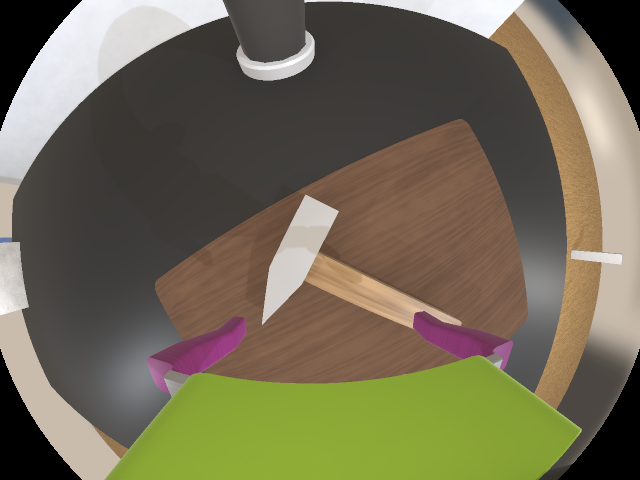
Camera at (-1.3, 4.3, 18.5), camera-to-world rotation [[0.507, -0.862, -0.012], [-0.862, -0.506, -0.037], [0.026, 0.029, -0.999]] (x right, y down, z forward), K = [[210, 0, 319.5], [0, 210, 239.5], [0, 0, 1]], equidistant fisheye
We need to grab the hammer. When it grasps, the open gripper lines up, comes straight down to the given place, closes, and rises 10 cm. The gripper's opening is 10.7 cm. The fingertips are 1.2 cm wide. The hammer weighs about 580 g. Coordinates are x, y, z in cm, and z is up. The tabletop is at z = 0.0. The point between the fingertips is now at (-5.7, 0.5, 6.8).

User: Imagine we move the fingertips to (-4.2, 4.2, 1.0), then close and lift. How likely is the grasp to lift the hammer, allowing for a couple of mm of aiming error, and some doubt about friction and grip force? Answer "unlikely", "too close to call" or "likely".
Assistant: likely
